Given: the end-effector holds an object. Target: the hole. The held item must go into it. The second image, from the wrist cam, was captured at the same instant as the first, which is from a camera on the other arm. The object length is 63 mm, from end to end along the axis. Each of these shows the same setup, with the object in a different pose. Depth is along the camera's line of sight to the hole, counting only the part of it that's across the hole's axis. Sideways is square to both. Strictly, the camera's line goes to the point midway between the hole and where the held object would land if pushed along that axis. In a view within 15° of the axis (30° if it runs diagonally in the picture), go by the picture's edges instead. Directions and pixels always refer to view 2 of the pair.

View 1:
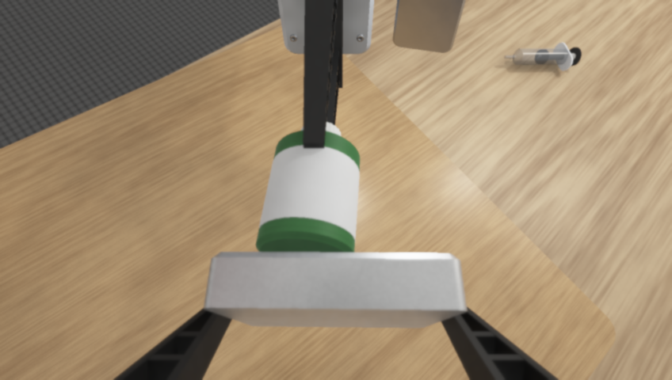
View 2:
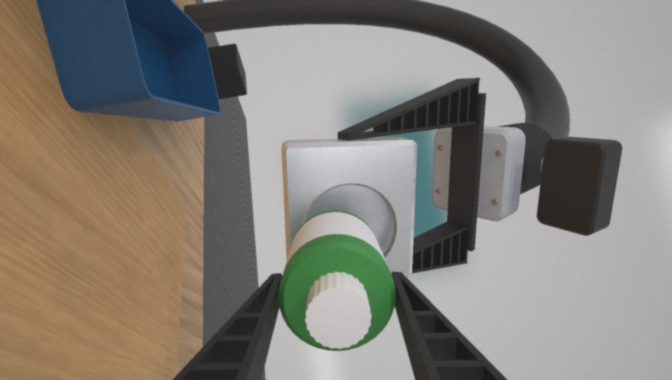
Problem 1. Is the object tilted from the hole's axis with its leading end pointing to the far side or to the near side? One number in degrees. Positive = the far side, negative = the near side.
6

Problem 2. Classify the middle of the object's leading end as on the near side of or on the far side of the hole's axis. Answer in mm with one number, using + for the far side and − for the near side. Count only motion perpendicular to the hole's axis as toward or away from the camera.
3

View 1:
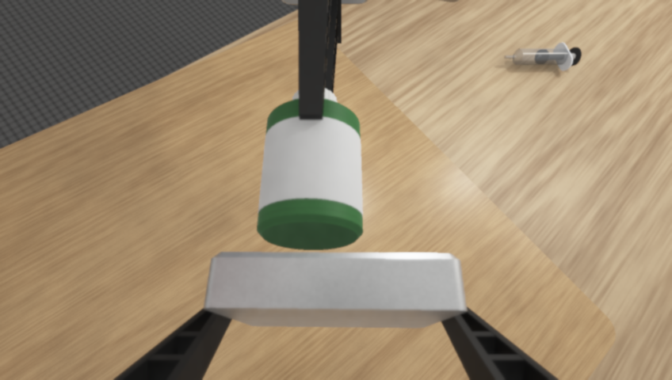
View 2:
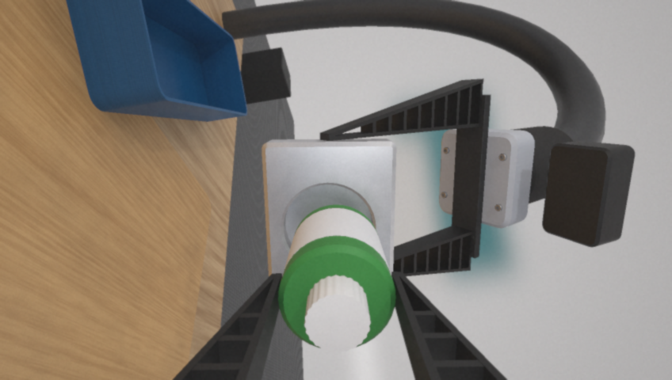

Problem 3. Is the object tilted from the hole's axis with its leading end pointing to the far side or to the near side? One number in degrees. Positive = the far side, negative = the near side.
0

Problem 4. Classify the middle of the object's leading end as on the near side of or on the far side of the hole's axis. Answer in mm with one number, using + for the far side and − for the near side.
3

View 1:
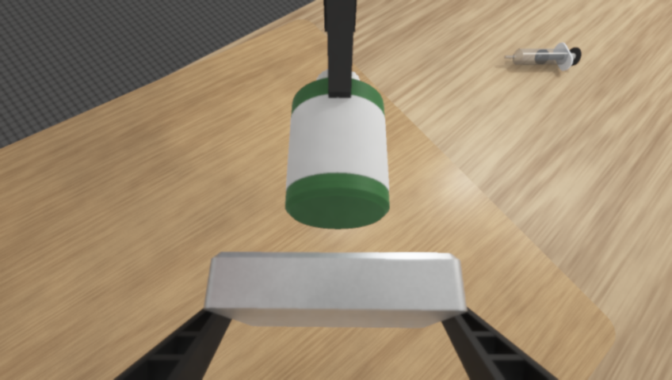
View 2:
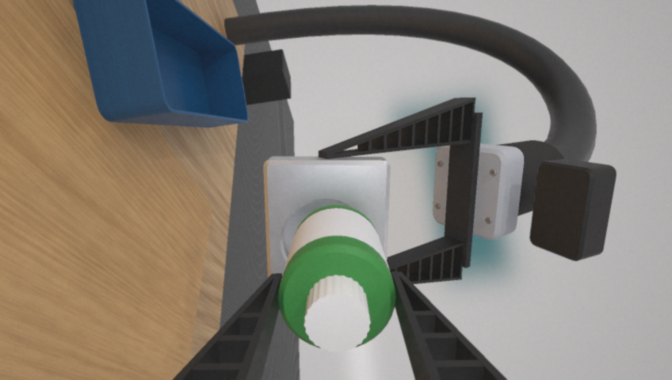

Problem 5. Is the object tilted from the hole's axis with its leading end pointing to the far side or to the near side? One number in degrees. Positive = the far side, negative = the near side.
0

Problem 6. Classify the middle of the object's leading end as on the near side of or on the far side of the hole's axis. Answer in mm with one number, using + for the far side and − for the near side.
-7

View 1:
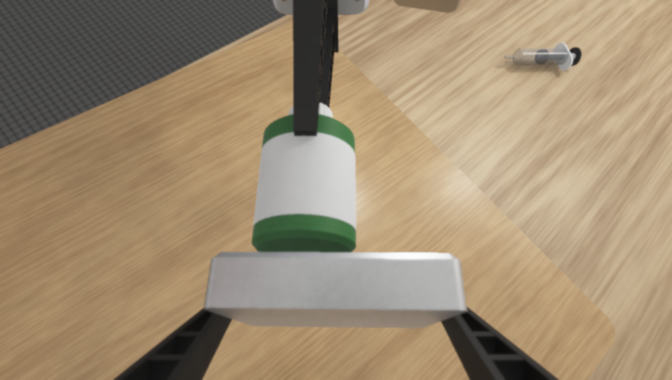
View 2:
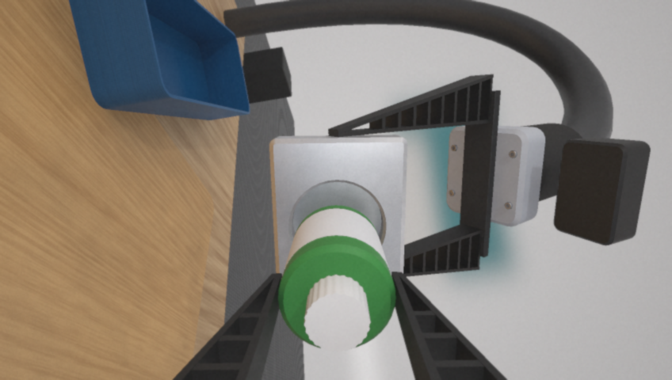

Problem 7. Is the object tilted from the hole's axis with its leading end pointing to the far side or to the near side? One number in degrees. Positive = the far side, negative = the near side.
0

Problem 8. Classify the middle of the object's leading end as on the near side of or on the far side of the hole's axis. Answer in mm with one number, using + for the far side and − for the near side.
5

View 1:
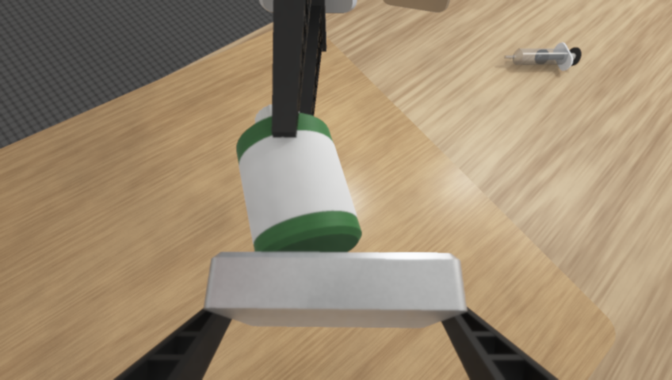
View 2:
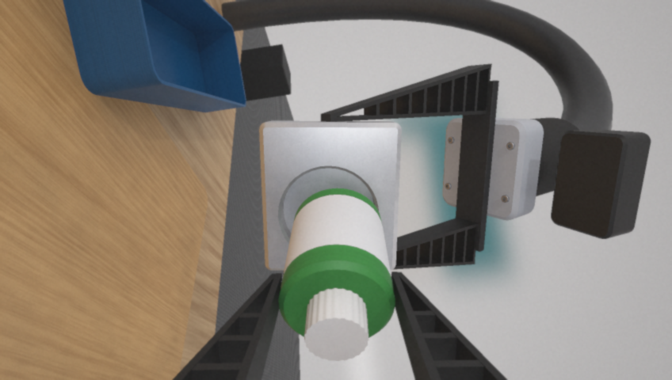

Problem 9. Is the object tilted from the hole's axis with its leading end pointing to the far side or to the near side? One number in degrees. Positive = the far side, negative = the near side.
-16

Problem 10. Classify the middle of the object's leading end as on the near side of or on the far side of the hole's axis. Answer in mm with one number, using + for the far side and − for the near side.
2

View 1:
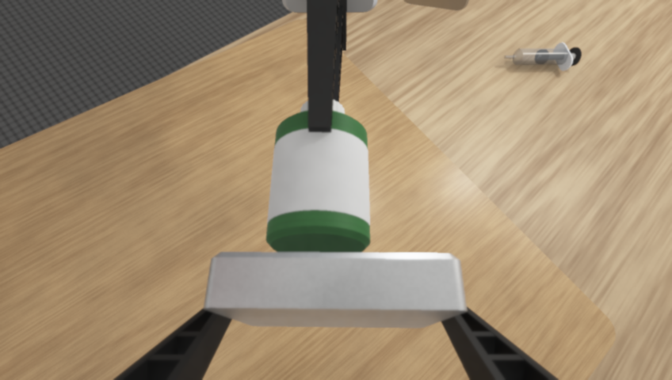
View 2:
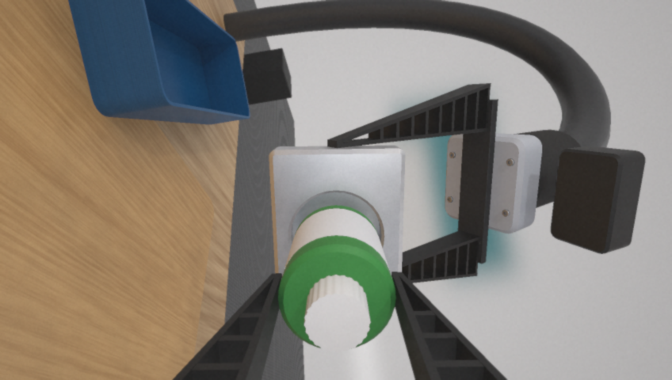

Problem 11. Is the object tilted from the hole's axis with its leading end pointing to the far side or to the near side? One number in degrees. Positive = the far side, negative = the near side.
0

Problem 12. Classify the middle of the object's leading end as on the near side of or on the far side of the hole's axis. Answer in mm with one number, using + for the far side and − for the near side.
0
